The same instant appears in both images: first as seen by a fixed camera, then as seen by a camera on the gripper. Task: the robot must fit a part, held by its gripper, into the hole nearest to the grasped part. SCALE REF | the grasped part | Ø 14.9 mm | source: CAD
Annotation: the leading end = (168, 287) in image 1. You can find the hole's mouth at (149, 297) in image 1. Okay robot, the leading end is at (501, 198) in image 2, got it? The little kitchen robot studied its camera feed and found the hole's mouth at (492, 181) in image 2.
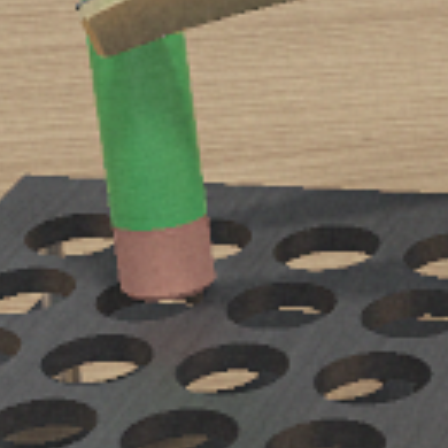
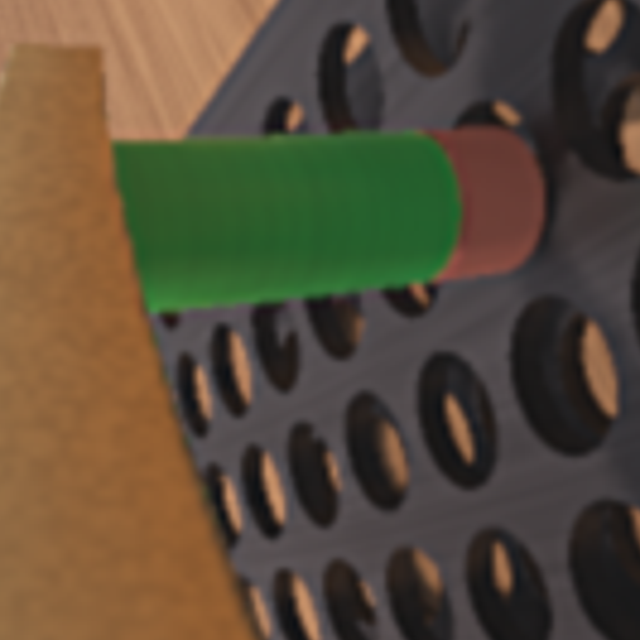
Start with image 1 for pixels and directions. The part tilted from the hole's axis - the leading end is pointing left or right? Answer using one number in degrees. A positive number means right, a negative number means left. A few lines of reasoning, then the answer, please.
Leading end at (168, 287)
30 mm back along its center line: (143, 98)
If it were straight, that would be at (146, 105)
The difference has a component of 1.3 px left
At about 6.61 px/mm, that's 1.3 / 6.61 = 0.2 mm
Its back end leans asin(0.2 / 30) = 0° that way
Answer: 0
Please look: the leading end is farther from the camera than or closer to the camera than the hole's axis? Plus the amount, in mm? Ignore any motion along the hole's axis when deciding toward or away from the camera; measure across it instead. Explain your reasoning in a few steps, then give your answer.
Image 1: leading end at (168, 287), hole at (149, 297)
Image 2: leading end at (501, 198), hole at (492, 181)
Let g be the gap along the axis, d the offset away from image 1's camera, and s the offset to the right in image 1
s ≈ 3.1 mm
In image 1 it looks 1.1 mm out along the axis: 0.91 g + 0.41 d = 1.1
In image 2 it looks -0.6 mm out along the axis: 0.81 g - 0.44 d - 0.38 s = -0.6
Solving: g = 1.0 mm, d = 0.5 mm
Answer: 0.5 mm farther
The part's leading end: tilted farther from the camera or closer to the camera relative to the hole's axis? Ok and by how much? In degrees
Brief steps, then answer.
If it were straight, the part would be seen about 66° from end-on
It's seen about 74° from end-on
Its back end leans 74 - 66 = 8° farther from the camera, so its leading end points closer to the camera
Answer: 8° closer
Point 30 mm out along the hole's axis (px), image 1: (126, 115)
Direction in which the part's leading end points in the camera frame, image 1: [0.12, 0.90, 0.42]
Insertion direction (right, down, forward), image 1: [0.11, 0.84, 0.53]
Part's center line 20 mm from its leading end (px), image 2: (340, 213)
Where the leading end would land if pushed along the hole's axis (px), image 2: (509, 197)
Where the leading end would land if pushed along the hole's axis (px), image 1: (169, 293)
